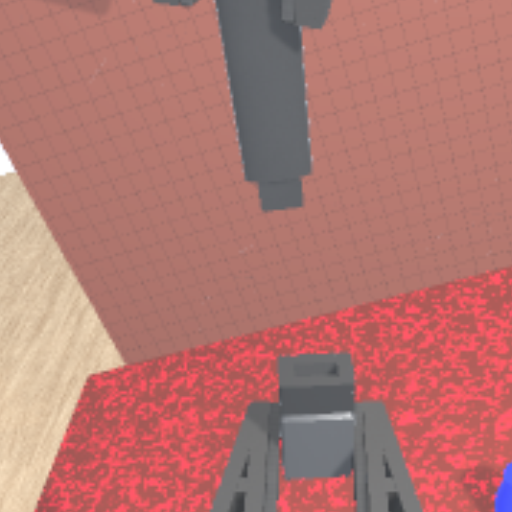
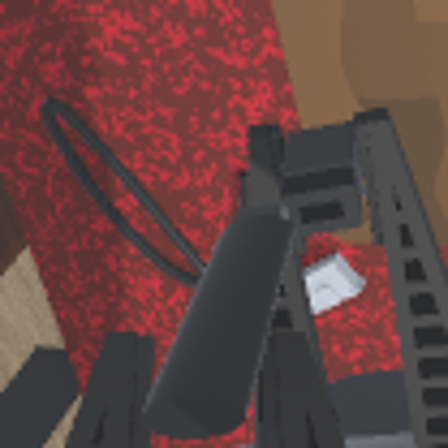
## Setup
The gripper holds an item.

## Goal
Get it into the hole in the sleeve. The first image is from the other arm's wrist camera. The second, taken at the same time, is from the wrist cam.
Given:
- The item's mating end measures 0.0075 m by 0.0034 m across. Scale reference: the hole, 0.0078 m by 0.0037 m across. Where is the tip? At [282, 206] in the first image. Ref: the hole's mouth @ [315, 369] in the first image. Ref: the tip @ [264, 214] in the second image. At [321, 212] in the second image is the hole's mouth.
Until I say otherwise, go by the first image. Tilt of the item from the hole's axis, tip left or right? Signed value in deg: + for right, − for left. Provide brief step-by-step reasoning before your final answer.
Tip at [282, 206]
30 mm back along its center line: [259, 22]
If it were straight, that would be at [276, 25]
The difference has a component of 16.7 px left
At about 6.51 px/mm, that's 16.7 / 6.51 = 2.6 mm
Its tail end leans asin(2.6 / 30) = 5° that way, so its tip points right
Answer: 5
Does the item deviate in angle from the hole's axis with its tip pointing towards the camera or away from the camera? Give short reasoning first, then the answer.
If it were straight, the item would be seen about 64° from end-on
It's seen about 70° from end-on
Its tail end leans 70 - 64 = 6° away from the camera, so its tip points towards the camera
Answer: towards
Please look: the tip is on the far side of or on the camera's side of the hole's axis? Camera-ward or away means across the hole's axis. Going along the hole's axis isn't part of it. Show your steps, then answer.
The first image: tip at [282, 206], hole at [315, 369]
The second image: tip at [264, 214], hole at [321, 212]
Let g be the gap along the axis, d the offset away from the first image's camera, and s the offset to the right in the first image
s ≈ -5.3 mm
In the first image it looks 28.7 mm out along the axis: 0.79 g + 0.61 d + 0.02 s = 28.7
In the second image it looks 0.7 mm out along the axis: 0.56 g - 0.81 d - 0.18 s = 0.7
Solving: g = 23.6 mm, d = 16.6 mm
Answer: far side
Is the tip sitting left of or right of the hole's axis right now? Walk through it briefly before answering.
Tip at [282, 206], hole at [315, 369]
Gap along the axis ≈ 23.5 mm
Pushed straight in, it lands at [286, 317]
Its miss has a component of 28.4 px left
Scale that way ≈ 5.39 px/mm
Offset = 28.4 / 5.39 = 5.3 mm
Answer: left
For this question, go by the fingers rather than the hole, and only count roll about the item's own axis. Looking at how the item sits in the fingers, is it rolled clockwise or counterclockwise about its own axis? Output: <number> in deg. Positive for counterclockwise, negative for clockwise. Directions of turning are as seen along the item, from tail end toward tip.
17
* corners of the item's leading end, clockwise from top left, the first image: [261, 205], [303, 200], [304, 207], [261, 212]
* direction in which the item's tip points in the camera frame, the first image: [0.09, 0.85, 0.52]
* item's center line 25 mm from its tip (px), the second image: [232, 302]
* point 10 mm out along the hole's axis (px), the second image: [319, 245]
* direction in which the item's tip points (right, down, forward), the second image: [0.21, -0.53, 0.82]
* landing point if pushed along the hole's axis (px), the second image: [273, 136]
